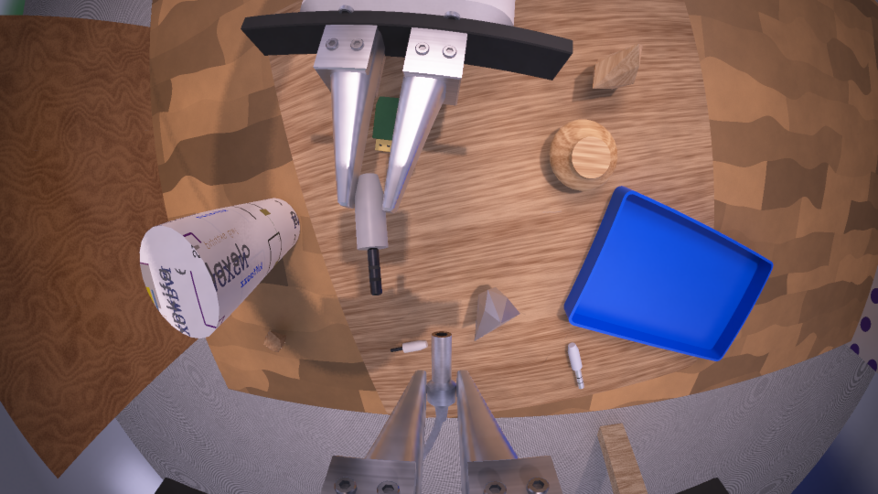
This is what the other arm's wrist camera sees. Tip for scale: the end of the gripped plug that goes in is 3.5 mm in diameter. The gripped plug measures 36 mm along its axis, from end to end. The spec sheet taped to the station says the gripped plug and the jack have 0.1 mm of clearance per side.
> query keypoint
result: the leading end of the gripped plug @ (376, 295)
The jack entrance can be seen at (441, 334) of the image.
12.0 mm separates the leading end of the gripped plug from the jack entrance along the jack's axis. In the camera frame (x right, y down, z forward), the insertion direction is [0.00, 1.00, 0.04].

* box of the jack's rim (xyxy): [435, 332, 447, 336]
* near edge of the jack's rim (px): (442, 336)
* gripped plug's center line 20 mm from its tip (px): (371, 228)
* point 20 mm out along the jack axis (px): (441, 268)
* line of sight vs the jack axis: 72 deg
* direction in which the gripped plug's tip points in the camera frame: [0.10, 0.99, -0.11]
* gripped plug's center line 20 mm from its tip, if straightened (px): (375, 227)
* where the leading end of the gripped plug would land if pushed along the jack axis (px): (378, 333)
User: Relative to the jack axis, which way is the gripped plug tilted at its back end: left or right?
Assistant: left
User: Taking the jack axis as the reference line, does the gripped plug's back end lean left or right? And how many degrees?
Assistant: 5 deg left
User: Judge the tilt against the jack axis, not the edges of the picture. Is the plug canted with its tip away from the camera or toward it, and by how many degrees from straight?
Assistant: Tip toward the camera, 9°
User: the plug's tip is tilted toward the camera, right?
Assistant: yes
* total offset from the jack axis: 19.1 mm
